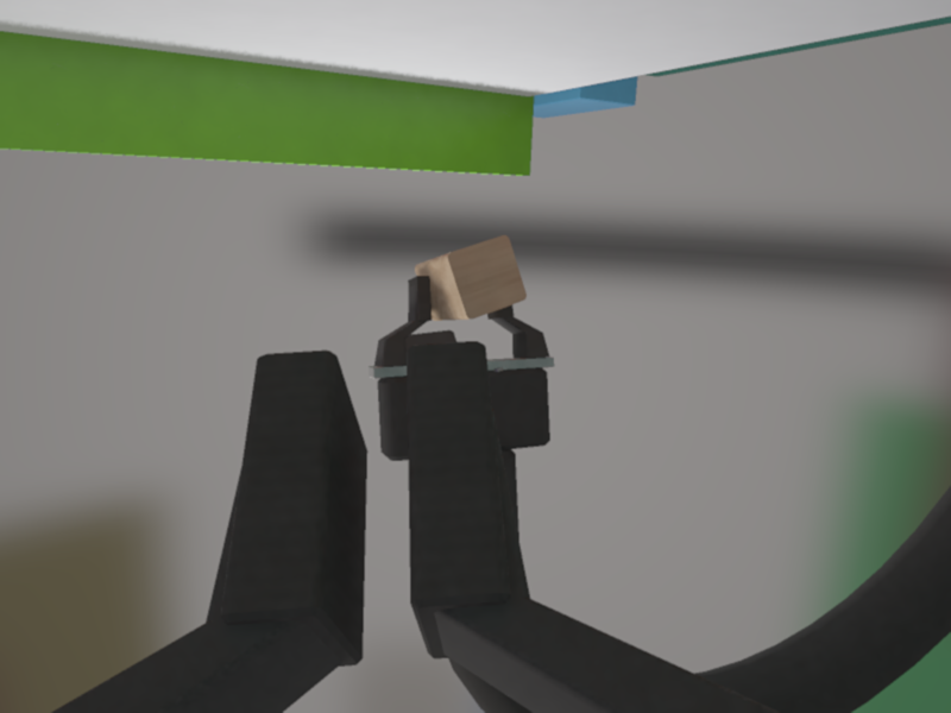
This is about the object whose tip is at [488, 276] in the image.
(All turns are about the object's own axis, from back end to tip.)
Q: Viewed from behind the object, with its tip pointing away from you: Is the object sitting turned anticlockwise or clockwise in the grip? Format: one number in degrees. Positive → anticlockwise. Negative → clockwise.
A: -17

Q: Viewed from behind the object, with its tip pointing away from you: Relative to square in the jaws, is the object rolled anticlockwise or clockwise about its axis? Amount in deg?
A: 17° clockwise

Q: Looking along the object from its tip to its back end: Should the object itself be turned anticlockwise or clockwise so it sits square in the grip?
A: Clockwise
